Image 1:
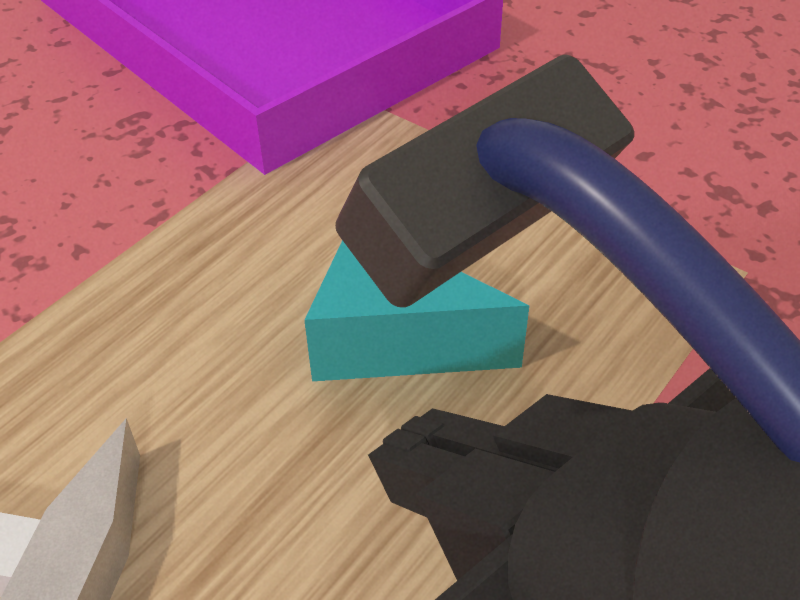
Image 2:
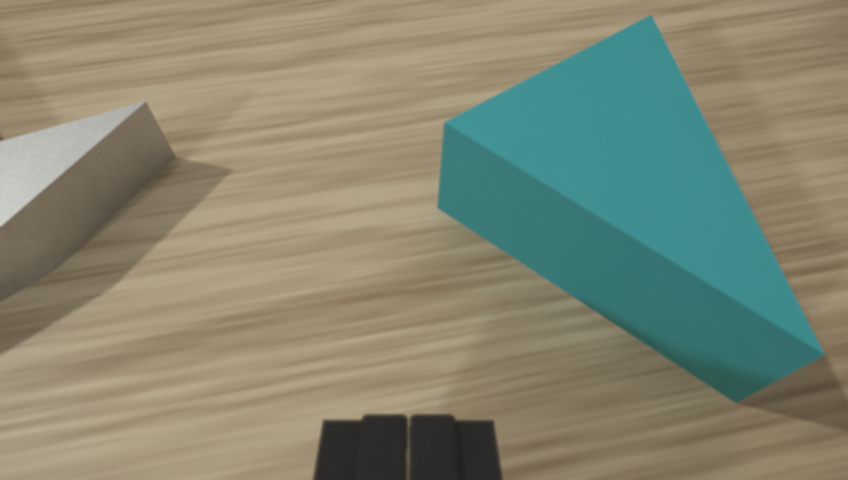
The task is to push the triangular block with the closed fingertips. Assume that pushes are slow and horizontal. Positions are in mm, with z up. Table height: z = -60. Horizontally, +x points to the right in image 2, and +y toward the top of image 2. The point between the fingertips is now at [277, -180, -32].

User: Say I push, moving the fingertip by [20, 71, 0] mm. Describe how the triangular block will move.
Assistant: It slides, and turns clockwise by about 40° (seen from above).

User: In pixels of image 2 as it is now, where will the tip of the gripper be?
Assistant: [506, 106]

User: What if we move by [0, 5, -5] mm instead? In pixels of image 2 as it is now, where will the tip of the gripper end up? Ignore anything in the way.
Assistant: [408, 438]

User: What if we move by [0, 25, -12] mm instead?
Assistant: [409, 337]

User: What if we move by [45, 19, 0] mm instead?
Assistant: [666, 351]
